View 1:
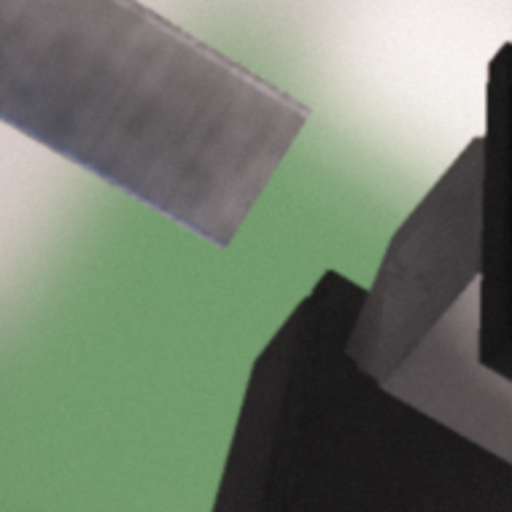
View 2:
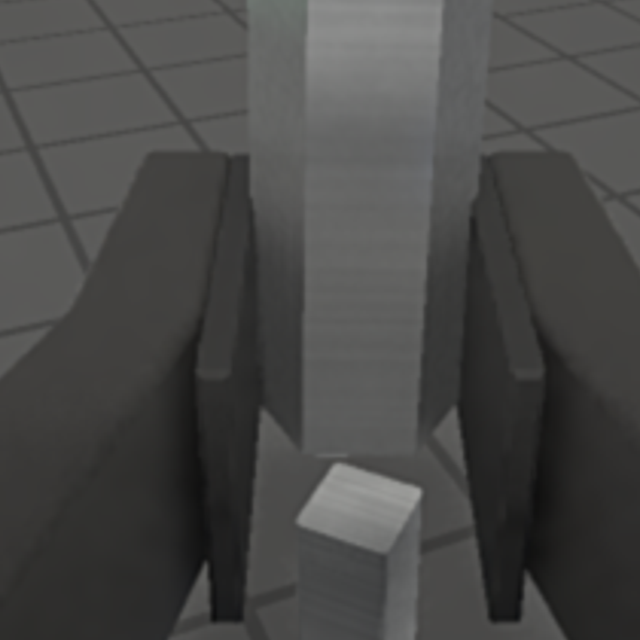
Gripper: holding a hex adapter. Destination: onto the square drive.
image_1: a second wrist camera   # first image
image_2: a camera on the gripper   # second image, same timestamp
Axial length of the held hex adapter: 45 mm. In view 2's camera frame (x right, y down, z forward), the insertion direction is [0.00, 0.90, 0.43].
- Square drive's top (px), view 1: (260, 170)
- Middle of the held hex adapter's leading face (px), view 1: (428, 251)
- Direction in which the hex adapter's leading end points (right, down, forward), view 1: [-0.80, -0.53, -0.28]
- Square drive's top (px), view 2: (360, 506)
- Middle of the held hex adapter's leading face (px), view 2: (356, 398)
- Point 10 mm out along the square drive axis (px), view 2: (361, 423)
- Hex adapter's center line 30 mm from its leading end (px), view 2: (366, 100)
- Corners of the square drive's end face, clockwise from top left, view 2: (336, 462), (423, 489), (386, 555), (294, 523)
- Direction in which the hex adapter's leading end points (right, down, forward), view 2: [-0.02, 0.91, 0.42]
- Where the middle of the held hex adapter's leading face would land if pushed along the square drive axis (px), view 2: (355, 495)
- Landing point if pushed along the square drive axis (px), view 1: (267, 153)

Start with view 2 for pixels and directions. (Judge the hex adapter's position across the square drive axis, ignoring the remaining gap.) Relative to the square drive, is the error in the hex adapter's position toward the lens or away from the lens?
Away from the lens

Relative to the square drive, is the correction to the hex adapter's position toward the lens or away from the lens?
Toward the lens

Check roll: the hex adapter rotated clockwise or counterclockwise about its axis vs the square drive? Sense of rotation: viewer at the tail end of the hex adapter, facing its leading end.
Counterclockwise

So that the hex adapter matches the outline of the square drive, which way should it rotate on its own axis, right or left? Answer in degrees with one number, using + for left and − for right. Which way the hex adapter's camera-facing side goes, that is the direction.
25.1

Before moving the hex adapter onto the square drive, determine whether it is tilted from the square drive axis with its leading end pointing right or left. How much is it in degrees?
Left, 1.0°

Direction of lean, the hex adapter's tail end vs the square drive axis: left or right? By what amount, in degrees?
Right, 1.0°

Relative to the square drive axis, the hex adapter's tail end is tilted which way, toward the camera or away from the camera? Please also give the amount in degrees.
Away, 1.1°
